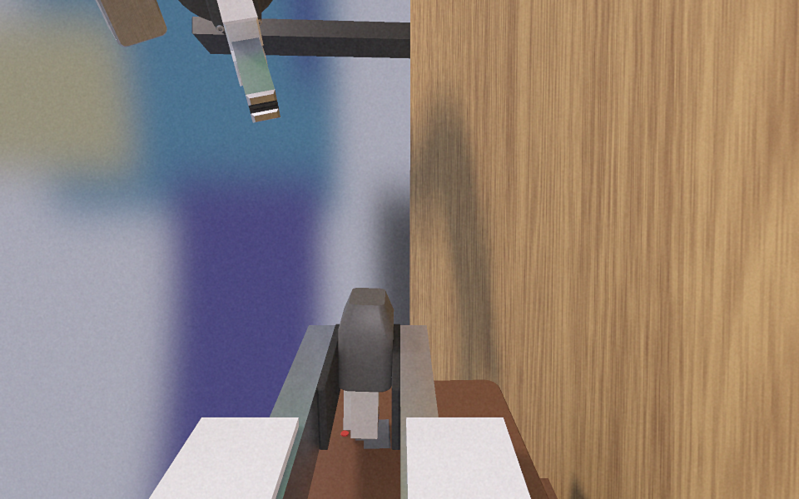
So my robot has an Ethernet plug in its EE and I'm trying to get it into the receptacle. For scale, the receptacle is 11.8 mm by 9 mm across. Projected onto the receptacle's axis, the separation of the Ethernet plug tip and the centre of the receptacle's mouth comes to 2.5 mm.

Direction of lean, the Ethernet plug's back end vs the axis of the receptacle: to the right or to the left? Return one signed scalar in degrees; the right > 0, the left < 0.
1

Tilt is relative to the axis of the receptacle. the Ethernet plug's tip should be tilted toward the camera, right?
no

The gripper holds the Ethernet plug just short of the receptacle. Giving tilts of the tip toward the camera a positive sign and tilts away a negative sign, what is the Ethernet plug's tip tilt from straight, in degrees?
+2°

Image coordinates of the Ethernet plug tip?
(365, 425)

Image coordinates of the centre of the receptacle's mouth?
(376, 433)

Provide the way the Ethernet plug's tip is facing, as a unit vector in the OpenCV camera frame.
[-0.03, 0.96, 0.27]

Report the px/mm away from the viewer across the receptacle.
2.4

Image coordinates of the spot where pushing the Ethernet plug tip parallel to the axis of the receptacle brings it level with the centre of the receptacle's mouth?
(365, 433)

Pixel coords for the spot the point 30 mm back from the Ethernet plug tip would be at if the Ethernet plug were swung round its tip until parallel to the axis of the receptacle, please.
(365, 321)

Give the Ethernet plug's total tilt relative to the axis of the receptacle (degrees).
2 degrees

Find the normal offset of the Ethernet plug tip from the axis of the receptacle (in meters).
0.0030 m
